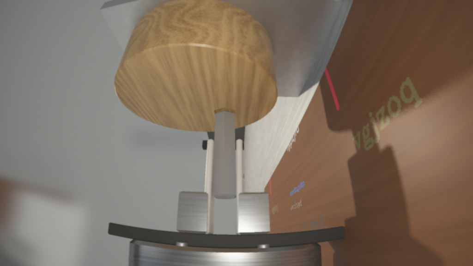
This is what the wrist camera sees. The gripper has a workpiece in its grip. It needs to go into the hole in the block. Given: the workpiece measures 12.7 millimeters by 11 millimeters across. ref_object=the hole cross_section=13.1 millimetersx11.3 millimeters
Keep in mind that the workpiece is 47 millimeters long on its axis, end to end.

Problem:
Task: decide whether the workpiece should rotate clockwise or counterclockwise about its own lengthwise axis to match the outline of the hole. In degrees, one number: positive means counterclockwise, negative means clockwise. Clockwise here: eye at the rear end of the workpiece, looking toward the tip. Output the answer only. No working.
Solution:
0

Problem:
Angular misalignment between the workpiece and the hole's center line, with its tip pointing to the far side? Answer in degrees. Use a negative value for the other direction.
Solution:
6

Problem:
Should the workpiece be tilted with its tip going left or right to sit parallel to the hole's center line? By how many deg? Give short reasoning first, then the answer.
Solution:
Tip at (225, 115)
30 mm back along its center line: (225, 164)
If it were straight, that would be at (224, 166)
The difference has a component of 1.1 px right
At about 1.91 px/mm, that's 1.1 / 1.91 = 0.6 mm
Its rear end leans asin(0.6 / 30) = 1° that way, so its tip points left
Answer: Right, 1°

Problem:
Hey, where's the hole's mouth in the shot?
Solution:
(224, 113)

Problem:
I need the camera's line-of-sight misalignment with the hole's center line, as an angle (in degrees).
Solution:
64°

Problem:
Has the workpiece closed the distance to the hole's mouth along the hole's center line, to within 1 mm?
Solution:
Yes

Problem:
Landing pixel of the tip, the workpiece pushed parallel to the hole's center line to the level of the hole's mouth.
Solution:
(225, 114)
